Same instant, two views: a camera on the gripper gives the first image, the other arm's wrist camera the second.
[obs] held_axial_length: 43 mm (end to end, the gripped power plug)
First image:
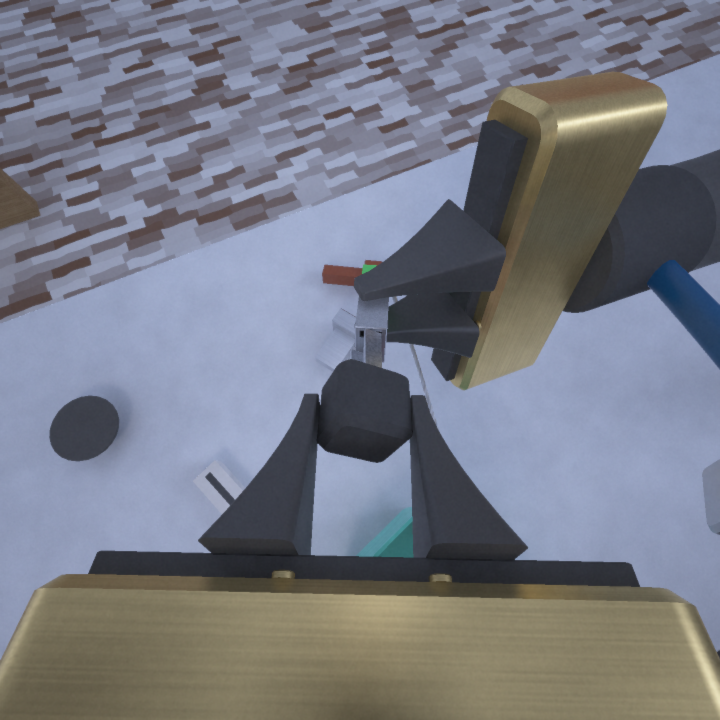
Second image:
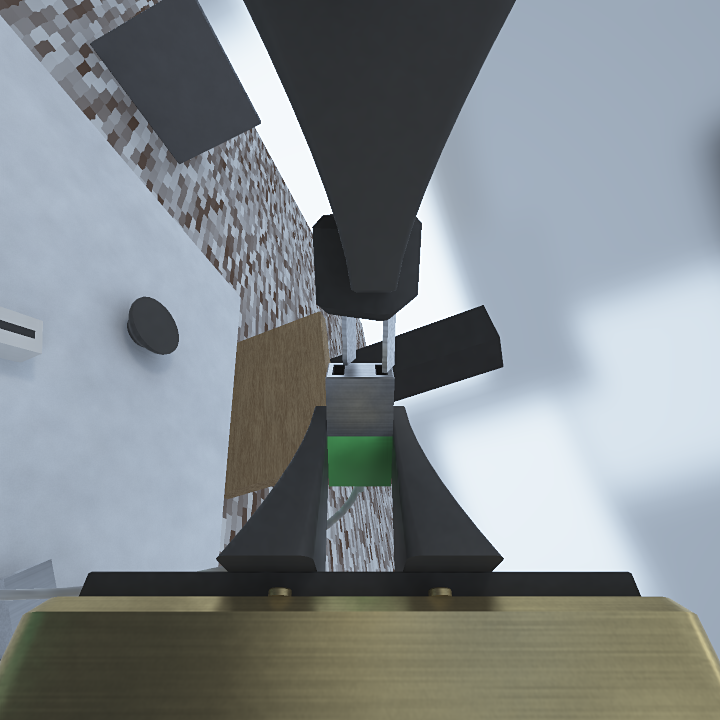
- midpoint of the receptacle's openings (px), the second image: (360, 369)
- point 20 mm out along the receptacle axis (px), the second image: (360, 303)

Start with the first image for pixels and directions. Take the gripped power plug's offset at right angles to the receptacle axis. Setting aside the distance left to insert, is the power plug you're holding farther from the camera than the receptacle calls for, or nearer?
Nearer

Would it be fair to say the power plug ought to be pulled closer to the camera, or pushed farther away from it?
pushed
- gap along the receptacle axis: 0.5 mm
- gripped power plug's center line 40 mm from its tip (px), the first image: (363, 436)

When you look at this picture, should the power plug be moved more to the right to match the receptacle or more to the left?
right

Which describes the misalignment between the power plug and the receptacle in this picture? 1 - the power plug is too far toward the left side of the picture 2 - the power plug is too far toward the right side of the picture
1
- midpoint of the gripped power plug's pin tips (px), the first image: (365, 342)
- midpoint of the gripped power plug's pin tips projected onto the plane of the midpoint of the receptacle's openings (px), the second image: (368, 367)
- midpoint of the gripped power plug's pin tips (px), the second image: (368, 365)
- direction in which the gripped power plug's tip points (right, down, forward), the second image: [0.00, 0.91, 0.41]
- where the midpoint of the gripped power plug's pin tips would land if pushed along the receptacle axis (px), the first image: (365, 341)
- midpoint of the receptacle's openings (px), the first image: (370, 346)

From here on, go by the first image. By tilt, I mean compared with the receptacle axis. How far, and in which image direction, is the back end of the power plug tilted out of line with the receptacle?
4° to the right

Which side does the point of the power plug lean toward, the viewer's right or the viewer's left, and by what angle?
The viewer's left, 4°
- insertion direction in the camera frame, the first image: [0.08, -0.76, 0.64]
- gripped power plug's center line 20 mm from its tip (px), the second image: (368, 301)

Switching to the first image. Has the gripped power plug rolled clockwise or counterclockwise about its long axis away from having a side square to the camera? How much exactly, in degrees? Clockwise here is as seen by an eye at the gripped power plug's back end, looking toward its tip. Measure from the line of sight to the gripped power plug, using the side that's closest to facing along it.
clockwise, 25 degrees

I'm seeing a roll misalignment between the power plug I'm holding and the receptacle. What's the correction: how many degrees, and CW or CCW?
25° CCW

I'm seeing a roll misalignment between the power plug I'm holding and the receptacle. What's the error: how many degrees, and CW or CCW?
25° CW
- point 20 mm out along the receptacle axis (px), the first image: (366, 388)

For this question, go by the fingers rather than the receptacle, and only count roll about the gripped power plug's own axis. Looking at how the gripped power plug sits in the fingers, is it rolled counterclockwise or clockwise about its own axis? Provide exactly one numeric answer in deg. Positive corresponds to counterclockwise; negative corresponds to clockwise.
-25

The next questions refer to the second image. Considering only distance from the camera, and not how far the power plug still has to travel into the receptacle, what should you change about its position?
Move it closer to the camera

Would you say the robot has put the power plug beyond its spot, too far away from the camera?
Yes
